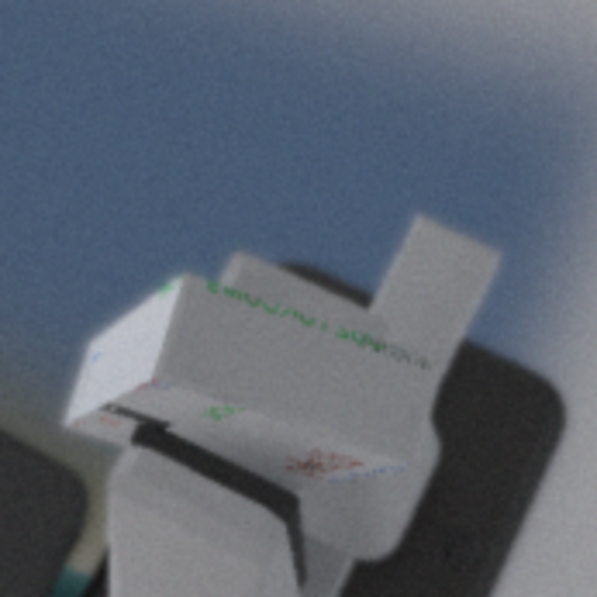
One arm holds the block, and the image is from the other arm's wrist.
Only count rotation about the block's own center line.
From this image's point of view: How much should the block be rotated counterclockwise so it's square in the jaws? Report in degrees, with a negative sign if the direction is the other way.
-12

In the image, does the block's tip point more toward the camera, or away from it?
toward

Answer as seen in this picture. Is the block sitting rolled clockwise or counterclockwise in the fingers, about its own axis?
counterclockwise
